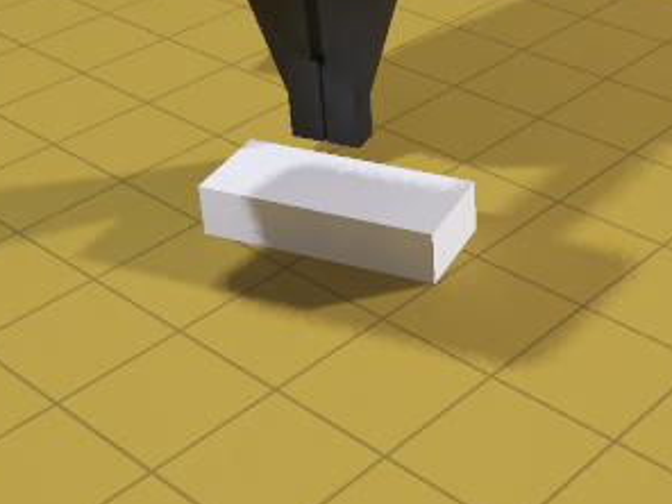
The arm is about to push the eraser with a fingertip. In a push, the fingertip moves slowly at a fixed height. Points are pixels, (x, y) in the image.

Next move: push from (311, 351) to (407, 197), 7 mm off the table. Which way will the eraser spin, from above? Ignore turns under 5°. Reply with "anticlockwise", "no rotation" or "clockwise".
anticlockwise
